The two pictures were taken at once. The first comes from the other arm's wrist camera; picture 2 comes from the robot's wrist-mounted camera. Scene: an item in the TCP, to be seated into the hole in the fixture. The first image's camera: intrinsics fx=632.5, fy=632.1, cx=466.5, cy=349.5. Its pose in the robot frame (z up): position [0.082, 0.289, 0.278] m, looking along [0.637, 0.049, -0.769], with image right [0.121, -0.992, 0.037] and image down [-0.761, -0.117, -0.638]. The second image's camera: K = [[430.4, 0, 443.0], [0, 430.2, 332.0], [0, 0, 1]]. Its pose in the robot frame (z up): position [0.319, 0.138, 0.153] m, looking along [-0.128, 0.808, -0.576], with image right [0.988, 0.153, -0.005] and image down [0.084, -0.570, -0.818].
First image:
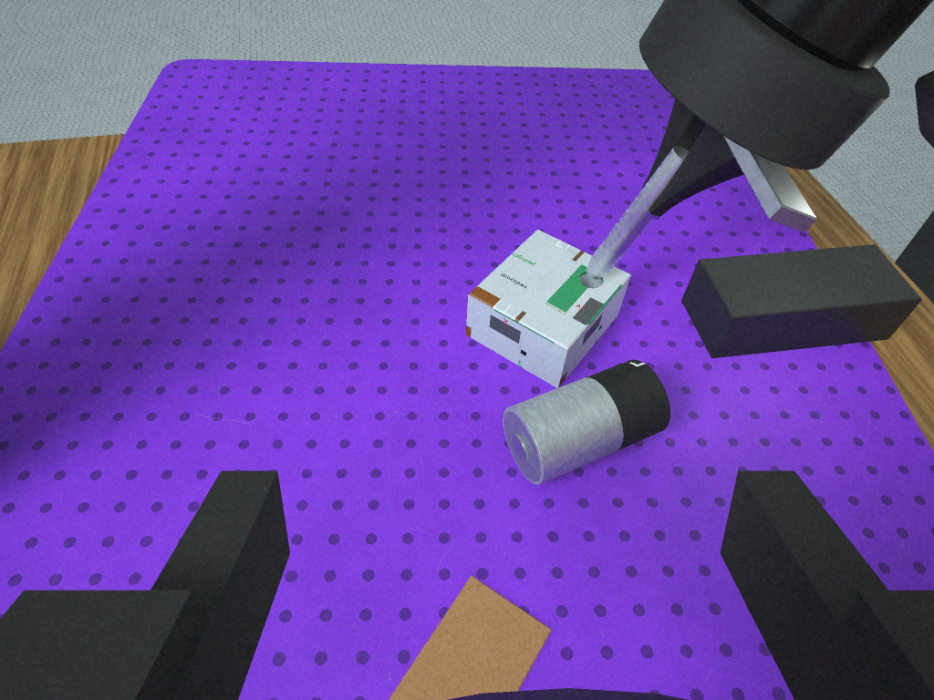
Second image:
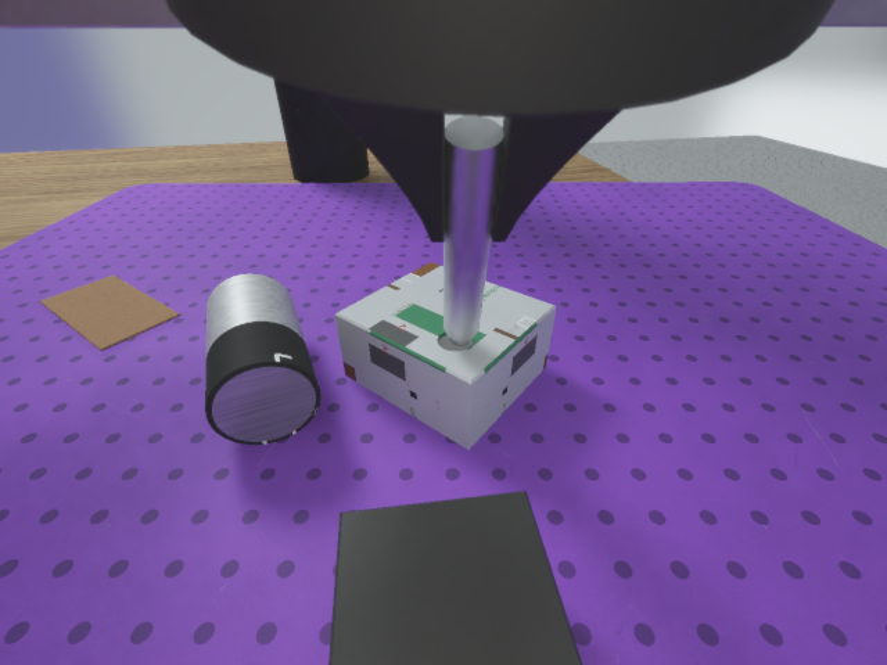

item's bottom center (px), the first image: [593, 273]
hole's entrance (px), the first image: [591, 279]
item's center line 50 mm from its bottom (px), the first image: [657, 191]
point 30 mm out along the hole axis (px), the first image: [604, 230]
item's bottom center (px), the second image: [460, 336]
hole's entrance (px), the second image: [455, 340]
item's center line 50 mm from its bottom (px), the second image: [468, 211]
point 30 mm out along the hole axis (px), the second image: [456, 254]
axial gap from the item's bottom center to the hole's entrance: 2.4 mm
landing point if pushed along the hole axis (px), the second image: [460, 342]
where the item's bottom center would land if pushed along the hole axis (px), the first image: [592, 277]
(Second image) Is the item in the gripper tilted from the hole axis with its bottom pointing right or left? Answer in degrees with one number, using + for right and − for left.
-1
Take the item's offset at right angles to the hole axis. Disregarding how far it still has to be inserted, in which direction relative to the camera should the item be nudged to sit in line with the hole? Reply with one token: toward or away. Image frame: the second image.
away
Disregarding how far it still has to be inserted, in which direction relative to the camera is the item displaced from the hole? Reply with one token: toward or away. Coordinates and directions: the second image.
toward
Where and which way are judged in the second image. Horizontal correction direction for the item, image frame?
left
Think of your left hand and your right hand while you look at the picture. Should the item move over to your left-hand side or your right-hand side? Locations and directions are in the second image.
It should move over to the left-hand side.
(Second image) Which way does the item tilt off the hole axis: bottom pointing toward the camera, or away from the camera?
away
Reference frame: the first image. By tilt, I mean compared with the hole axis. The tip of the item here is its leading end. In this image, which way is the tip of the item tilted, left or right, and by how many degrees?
Left, 20 degrees
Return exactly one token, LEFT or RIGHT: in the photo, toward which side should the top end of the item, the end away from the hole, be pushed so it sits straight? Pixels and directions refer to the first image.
LEFT
